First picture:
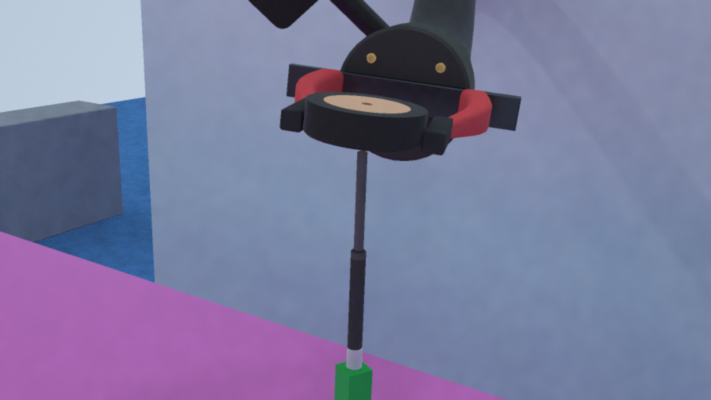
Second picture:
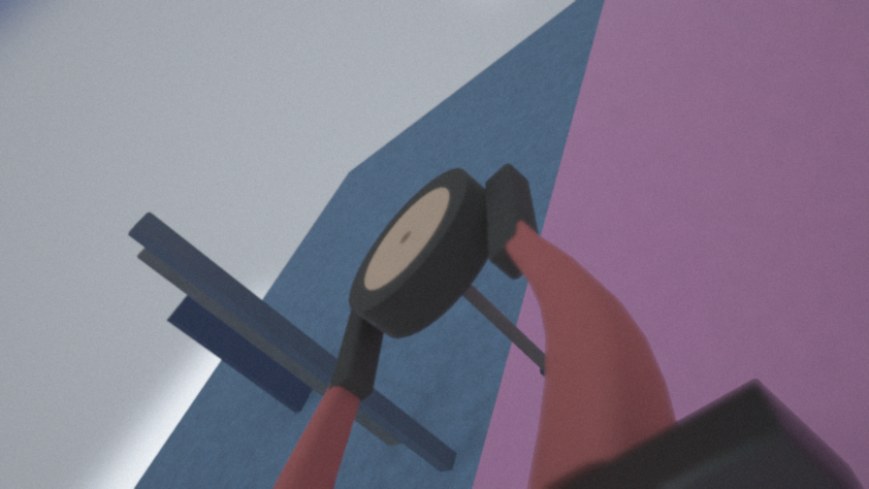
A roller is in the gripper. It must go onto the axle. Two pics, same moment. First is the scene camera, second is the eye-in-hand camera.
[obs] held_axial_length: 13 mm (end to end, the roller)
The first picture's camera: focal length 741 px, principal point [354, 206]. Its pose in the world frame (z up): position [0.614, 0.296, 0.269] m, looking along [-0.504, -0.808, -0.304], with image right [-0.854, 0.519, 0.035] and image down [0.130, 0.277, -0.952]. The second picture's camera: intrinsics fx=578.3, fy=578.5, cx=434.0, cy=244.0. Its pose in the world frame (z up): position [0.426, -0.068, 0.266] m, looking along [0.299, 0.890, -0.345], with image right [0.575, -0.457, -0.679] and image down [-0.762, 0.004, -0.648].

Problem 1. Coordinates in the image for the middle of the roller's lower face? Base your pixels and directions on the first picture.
[363, 137]

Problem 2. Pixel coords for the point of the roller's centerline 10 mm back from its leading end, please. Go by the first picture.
[366, 110]

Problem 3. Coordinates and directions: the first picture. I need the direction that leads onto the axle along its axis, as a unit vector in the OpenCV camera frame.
[-0.04, 0.95, 0.30]

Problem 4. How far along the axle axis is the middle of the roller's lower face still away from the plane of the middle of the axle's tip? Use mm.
5.6 mm

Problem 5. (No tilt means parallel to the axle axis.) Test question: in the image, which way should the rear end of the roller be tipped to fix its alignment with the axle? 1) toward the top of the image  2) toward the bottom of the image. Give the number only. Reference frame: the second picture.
1

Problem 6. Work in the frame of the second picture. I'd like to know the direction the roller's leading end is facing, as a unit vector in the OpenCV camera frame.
[0.73, 0.59, 0.33]

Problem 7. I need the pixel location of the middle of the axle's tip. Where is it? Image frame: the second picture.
[455, 279]

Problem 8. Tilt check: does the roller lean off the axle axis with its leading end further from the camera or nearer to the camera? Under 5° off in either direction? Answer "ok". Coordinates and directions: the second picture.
ok

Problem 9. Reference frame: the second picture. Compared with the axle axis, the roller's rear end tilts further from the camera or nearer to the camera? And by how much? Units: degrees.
1° further

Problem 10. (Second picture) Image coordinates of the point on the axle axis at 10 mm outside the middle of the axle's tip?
[430, 255]

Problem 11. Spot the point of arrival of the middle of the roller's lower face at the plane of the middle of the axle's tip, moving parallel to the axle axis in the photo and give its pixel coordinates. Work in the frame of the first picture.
[362, 151]

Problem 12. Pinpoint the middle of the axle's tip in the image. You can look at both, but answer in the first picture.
[362, 151]

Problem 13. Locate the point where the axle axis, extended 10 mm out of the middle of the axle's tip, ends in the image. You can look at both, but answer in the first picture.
[363, 125]

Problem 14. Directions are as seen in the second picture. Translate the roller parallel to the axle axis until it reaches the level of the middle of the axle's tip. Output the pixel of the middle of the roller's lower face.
[455, 279]

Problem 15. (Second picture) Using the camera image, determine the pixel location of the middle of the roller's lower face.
[441, 266]

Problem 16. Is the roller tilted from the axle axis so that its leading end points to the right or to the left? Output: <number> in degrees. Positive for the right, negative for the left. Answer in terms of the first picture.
-5

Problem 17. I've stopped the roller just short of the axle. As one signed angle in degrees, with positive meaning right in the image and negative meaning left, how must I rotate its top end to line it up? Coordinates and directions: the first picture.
-5°
